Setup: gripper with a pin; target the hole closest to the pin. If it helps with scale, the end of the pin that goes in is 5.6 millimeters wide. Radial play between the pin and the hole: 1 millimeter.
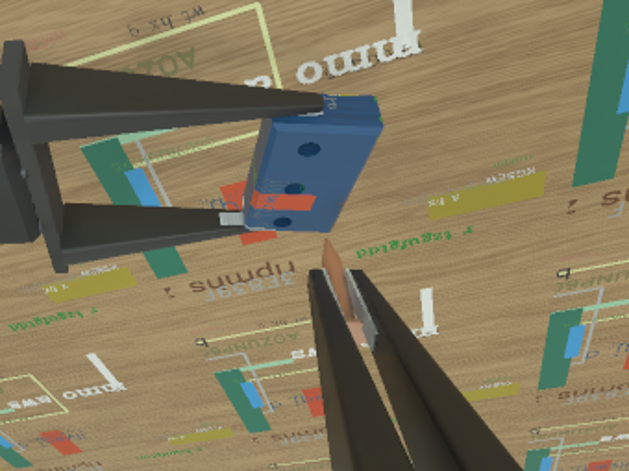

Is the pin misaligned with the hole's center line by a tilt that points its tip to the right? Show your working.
Tip at [326, 238]
20 mm back along its center line: [338, 295]
If it were straight, that would be at [336, 301]
The difference has a component of 3.3 px to the right
At about 3.81 px/mm, that's 3.3 / 3.81 = 0.9 mm
Its back end leans asin(0.9 / 20) = 3° that way, so its tip points to the left
=> no
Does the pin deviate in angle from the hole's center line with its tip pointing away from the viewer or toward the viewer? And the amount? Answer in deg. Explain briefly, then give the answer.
Tip at [326, 238]
20 mm back along its center line: [338, 295]
If it were straight, that would be at [336, 301]
The difference has a component of 5.0 px toward the viewer
At about 1.54 px/mm, that's 5.0 / 1.54 = 3.2 mm
Its back end leans asin(3.2 / 20) = 9° that way, so its tip points away from the viewer
=> away, 9°
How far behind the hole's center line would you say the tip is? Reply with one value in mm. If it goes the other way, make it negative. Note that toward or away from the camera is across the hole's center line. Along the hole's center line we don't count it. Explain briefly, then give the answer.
Tip at [326, 238], hole at [309, 149]
Gap along the axis ≈ 36.4 mm
Pushed straight in, it lands at [310, 143]
Its miss has a component of 5.8 px toward the viewer
Scale that way ≈ 1.88 px/mm
Offset = 5.8 / 1.88 = 3.1 mm
=> -3.1
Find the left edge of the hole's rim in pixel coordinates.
[297, 151]
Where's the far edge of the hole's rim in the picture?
[310, 156]
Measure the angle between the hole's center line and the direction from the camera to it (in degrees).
52°
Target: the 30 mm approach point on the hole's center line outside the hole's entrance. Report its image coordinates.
[321, 225]
